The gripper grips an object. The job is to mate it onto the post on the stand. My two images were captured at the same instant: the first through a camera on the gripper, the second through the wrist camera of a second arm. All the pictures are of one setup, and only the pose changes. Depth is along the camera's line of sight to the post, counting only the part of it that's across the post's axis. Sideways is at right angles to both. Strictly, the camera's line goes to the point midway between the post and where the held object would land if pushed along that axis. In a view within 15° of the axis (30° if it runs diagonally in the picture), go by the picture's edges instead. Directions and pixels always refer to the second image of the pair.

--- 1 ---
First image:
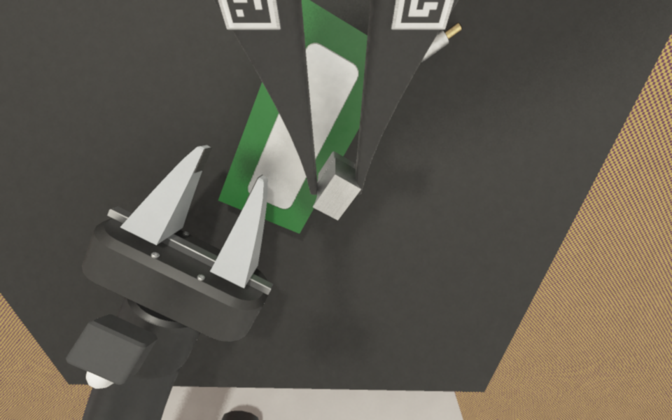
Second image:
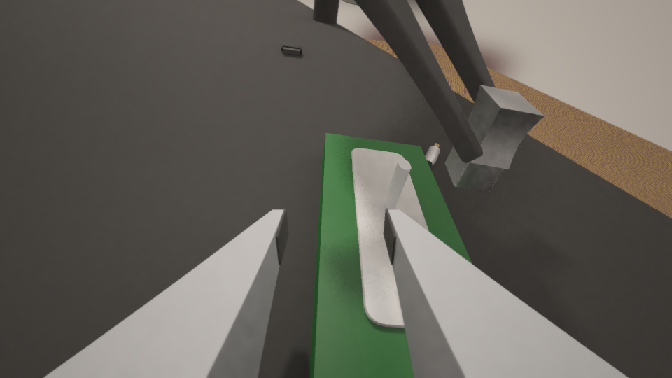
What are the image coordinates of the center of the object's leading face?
(465, 177)

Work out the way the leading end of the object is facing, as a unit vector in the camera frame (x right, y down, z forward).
[-0.16, 0.76, 0.63]

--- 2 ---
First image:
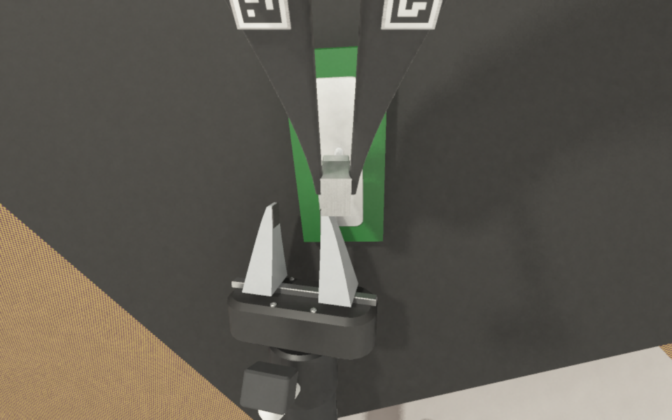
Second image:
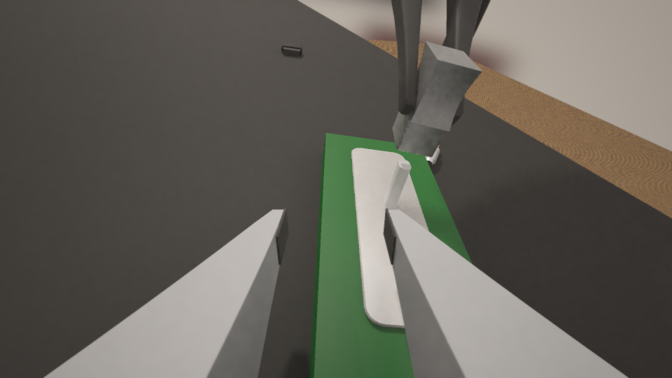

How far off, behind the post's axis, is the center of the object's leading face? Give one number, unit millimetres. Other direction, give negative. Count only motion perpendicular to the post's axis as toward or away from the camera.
2.1

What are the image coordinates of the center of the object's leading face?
(411, 142)

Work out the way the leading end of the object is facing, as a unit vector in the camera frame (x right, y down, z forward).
[-0.22, 0.73, 0.65]
